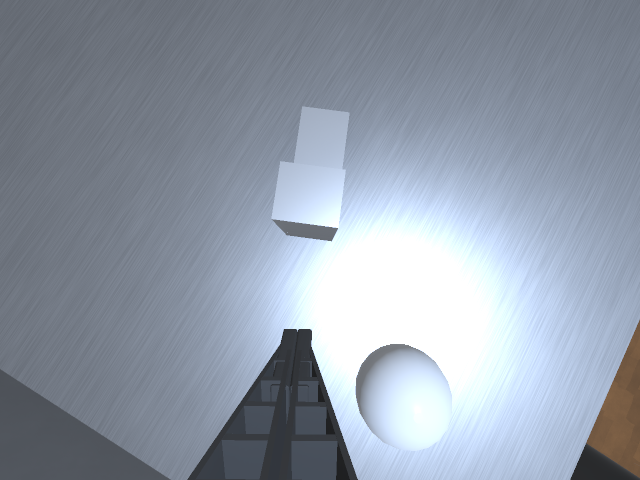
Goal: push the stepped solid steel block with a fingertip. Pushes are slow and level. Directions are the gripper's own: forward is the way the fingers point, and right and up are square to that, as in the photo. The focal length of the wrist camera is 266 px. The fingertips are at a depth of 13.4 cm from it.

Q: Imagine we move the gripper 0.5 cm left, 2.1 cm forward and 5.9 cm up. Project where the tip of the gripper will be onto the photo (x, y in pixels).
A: [291, 223]

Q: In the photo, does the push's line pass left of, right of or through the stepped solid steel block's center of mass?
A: Left of it

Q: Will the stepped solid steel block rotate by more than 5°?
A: Yes.

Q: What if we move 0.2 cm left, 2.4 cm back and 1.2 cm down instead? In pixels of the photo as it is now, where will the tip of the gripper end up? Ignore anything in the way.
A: [289, 405]

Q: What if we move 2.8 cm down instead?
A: [298, 391]

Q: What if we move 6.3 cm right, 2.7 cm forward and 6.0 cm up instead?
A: [416, 220]
